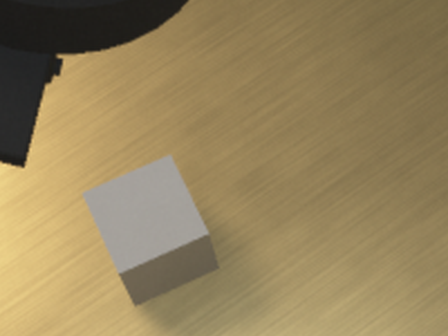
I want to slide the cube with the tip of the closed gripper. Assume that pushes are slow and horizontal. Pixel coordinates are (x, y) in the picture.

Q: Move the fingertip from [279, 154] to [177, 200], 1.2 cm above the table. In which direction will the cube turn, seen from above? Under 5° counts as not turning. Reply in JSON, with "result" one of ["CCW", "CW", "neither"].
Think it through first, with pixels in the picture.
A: In the picture, it goes mostly left.
The center of mass is at [152, 231]. Projected to the push's height, it's at [154, 235].
The push's line passes above the center of mass.
Pushing left, above the center of mass, turns it counterclockwise.
Answer: {"result": "CCW"}
